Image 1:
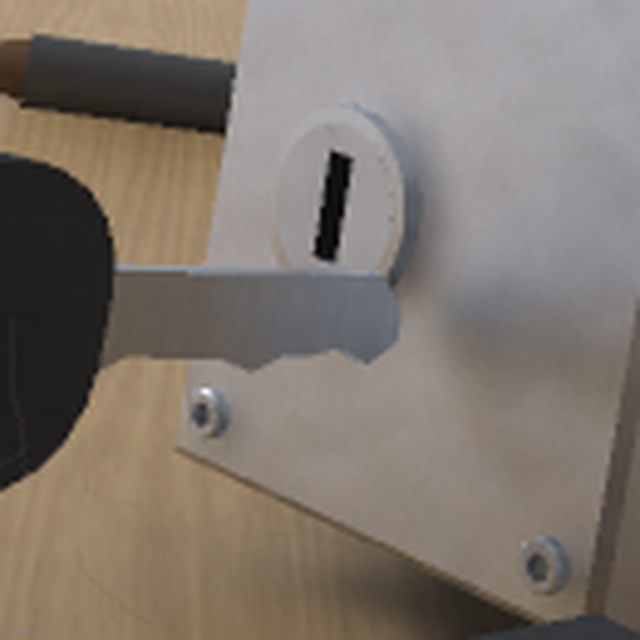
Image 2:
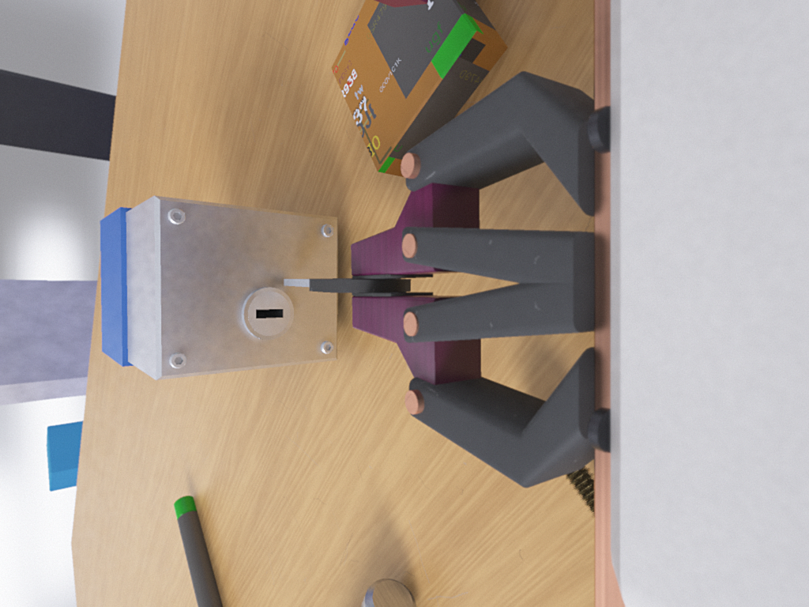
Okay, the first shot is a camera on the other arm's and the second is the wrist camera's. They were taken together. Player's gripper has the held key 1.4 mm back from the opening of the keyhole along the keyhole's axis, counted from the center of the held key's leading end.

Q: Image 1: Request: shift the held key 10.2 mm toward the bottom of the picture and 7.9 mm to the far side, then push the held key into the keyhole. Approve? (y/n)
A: No. That move goes the wrong way. Tilt the held key's rear end 3° toward the bottom of the picture, pivoting on its tip. Shift the held key 10.2 mm toward the top of the picture and 7.9 mm to the far side. Then guide it straight in.
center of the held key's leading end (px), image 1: (390, 324)
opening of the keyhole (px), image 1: (333, 207)
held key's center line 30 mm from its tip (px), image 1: (101, 324)
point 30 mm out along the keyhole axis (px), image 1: (48, 214)
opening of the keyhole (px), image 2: (269, 313)
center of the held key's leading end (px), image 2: (292, 282)
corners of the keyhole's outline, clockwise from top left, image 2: (255, 309), (283, 308), (283, 317), (255, 318)
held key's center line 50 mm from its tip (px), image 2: (374, 285)
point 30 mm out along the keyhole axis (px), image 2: (315, 319)
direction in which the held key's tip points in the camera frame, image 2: [-0.60, -0.05, 0.80]
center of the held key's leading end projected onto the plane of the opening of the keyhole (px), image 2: (290, 282)
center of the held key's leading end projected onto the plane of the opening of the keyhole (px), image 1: (402, 323)
